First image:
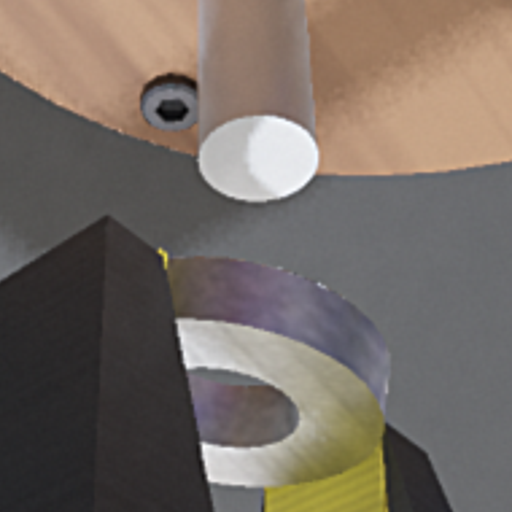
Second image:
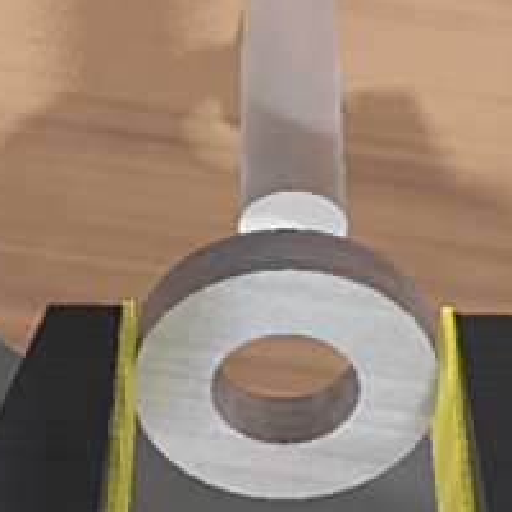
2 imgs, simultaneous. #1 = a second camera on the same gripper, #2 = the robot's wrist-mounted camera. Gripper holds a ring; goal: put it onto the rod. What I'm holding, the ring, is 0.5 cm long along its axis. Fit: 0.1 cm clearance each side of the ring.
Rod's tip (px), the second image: [293, 228]
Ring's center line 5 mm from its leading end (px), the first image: [221, 404]
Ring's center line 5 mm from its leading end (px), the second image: [285, 387]
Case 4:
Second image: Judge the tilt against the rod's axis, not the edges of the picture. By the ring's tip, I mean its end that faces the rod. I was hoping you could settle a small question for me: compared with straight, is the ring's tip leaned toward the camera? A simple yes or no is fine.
No
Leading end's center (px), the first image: [230, 345]
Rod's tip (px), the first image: [258, 159]
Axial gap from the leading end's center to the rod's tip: 16 mm
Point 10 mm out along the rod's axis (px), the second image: [294, 316]
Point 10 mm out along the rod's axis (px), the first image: [262, 252]
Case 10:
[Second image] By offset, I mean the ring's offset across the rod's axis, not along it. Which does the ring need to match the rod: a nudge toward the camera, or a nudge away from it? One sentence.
It needs a nudge away from the camera.
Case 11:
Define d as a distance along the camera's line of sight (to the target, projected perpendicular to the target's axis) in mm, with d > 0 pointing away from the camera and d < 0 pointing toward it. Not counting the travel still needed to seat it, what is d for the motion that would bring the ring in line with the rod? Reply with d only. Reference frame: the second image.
4
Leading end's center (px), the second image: [283, 343]
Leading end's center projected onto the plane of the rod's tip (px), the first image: [227, 190]
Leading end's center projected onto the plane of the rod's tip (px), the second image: [282, 195]
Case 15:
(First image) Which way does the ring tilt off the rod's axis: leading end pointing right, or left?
Right
